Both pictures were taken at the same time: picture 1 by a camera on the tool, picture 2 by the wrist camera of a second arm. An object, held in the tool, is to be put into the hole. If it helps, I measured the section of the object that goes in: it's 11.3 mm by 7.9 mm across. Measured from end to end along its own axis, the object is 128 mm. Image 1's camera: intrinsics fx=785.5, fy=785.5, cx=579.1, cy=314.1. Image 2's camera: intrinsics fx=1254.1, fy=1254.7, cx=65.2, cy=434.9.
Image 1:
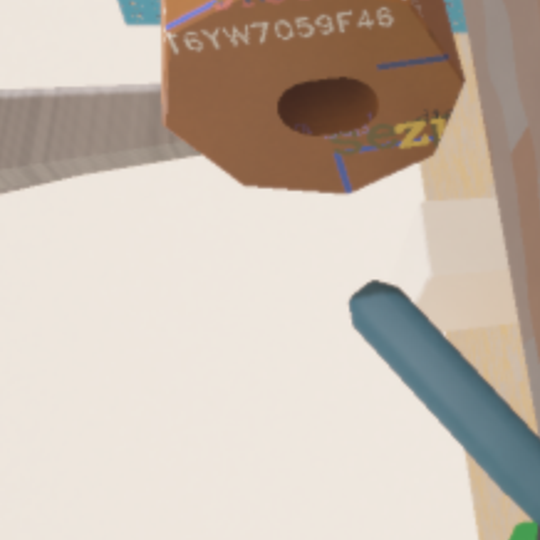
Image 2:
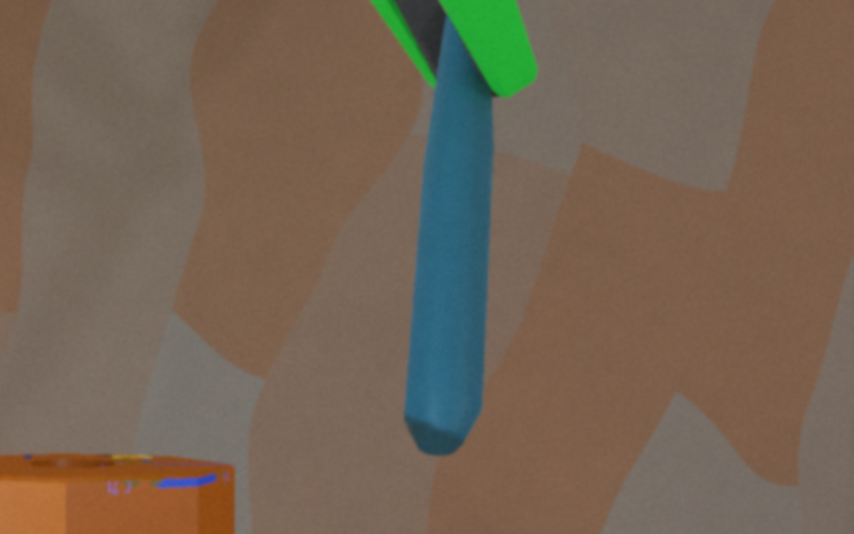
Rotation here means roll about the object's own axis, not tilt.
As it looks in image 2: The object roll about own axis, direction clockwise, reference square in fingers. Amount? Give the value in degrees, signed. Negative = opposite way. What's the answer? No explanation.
-10
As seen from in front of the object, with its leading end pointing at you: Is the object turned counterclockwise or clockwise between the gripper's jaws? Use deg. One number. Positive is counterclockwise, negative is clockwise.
10
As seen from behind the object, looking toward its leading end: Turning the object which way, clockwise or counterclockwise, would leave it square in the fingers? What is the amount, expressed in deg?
10° counterclockwise
